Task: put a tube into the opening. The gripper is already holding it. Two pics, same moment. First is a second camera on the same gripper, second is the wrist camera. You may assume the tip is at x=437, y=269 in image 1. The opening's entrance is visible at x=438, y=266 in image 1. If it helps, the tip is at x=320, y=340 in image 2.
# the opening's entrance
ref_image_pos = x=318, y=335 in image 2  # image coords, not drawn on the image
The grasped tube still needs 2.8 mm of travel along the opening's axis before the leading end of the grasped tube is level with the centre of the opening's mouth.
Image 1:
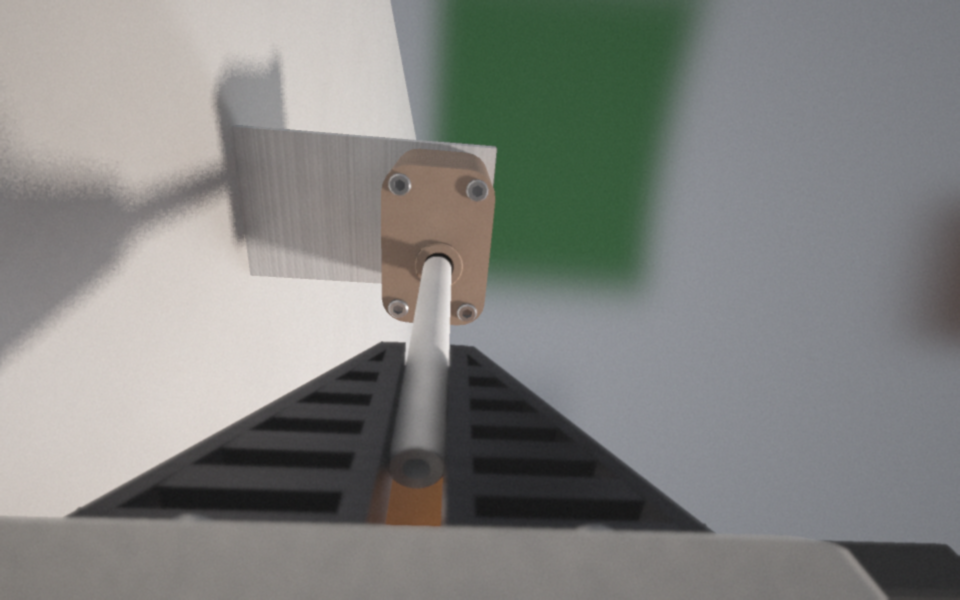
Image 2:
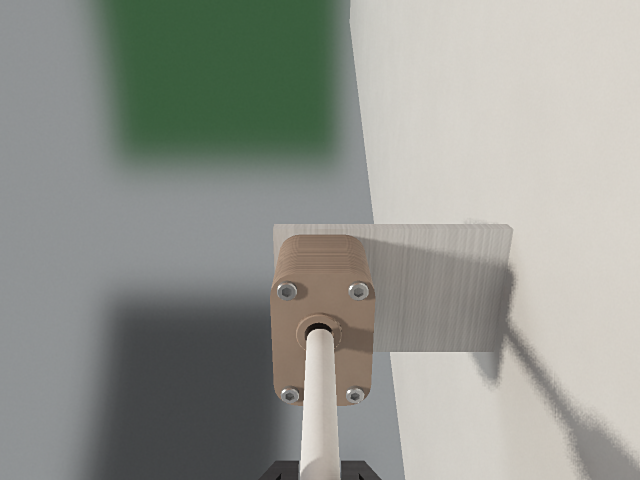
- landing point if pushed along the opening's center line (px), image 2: x=320, y=335
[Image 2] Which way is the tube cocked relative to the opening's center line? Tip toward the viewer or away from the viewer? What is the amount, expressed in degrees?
0°
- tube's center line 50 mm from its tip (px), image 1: x=427, y=360
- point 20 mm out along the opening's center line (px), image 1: x=436, y=293
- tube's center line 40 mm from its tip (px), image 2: x=320, y=436
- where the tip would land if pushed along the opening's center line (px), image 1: x=437, y=266
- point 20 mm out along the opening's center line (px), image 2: x=318, y=374
